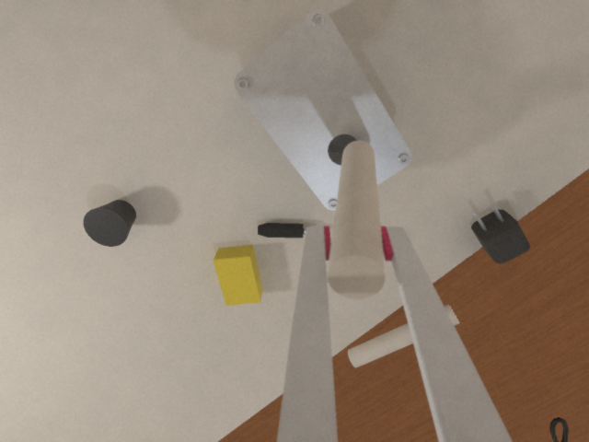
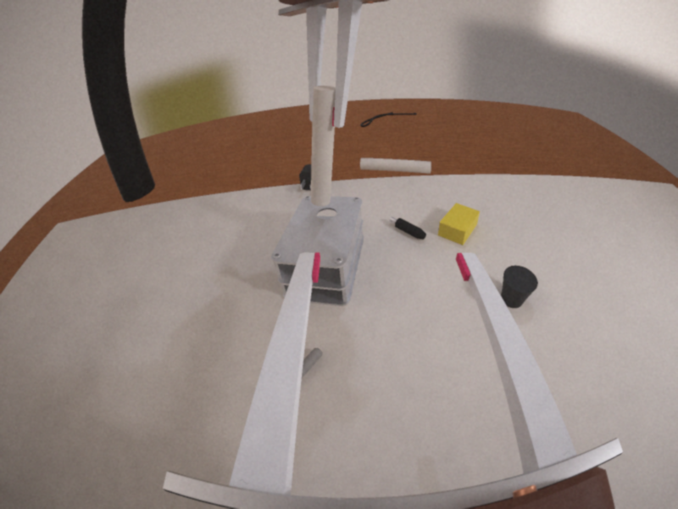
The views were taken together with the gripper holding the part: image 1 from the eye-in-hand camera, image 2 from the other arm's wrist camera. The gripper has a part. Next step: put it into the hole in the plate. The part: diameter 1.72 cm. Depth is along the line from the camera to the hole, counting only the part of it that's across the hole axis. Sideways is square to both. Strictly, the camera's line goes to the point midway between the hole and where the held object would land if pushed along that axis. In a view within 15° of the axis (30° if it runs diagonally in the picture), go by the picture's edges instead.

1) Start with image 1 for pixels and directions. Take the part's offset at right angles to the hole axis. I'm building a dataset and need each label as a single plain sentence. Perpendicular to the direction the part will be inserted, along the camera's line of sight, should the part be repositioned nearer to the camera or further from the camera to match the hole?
It should be repositioned nearer to the camera.
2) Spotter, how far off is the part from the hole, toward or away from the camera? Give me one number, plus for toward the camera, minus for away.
-3.2 mm
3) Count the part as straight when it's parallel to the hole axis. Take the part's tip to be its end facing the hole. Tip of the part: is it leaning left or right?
Right.
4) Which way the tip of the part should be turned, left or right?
It should be turned to the left.
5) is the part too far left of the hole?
no
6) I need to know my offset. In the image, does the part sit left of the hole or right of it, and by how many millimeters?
Right of it, 6.2 mm
